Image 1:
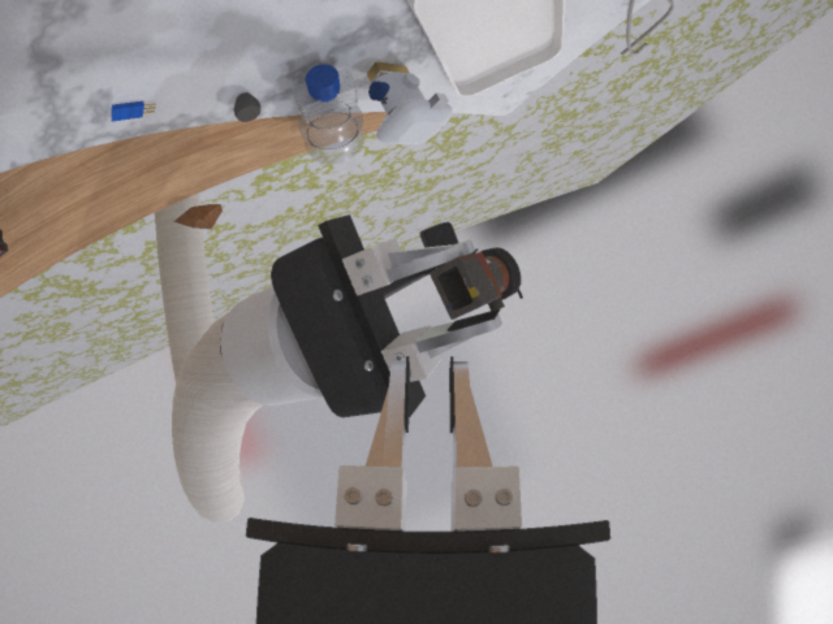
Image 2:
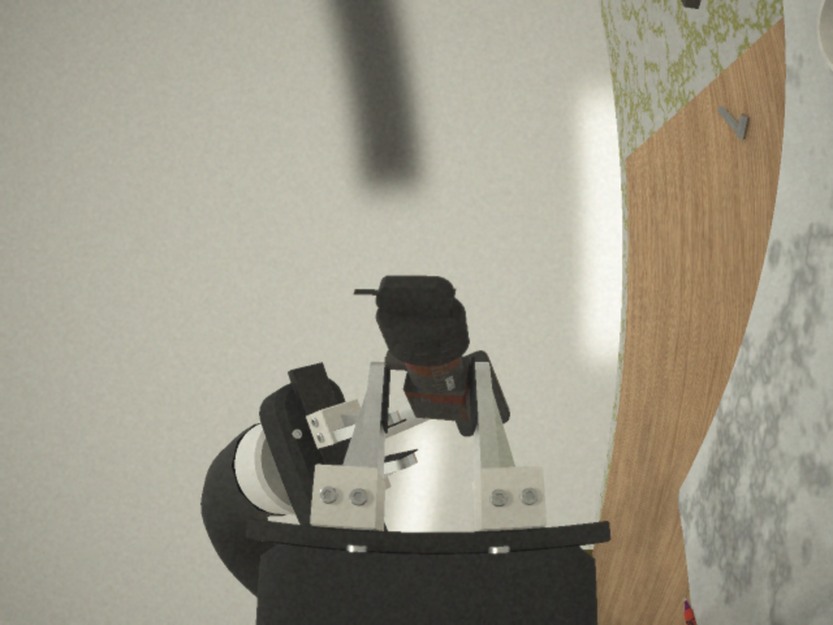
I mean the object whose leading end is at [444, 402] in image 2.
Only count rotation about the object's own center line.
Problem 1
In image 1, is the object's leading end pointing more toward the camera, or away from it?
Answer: toward
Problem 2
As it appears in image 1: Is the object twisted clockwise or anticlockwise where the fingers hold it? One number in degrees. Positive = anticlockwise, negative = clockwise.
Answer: 9.3
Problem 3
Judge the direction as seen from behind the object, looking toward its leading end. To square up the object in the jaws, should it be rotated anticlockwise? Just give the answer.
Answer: yes
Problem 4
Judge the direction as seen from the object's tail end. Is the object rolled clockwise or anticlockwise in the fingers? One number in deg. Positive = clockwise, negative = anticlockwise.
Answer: 9.3
